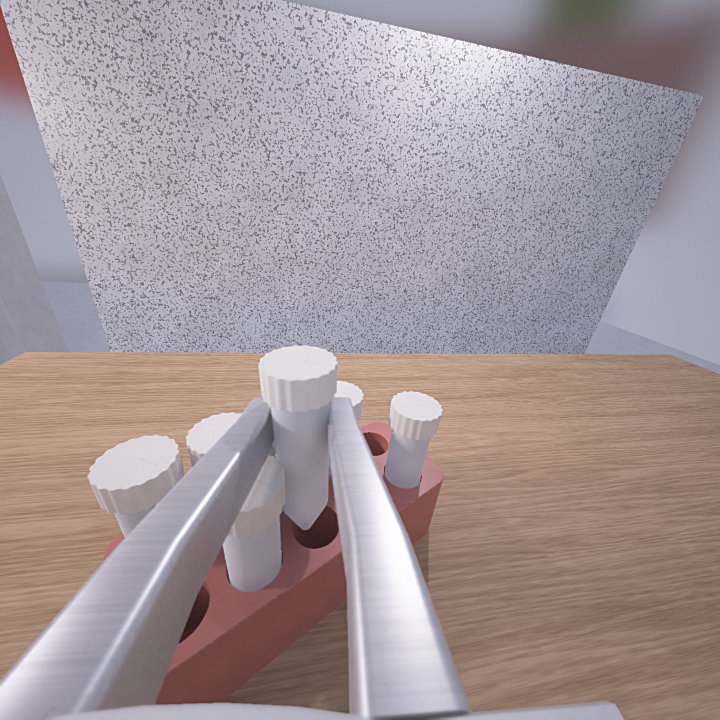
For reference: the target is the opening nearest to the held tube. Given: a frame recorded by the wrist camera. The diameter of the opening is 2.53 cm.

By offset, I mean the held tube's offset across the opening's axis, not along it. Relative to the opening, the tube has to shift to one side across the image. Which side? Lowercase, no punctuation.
right
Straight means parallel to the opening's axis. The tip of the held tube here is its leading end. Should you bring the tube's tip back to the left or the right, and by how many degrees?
The left, 2°
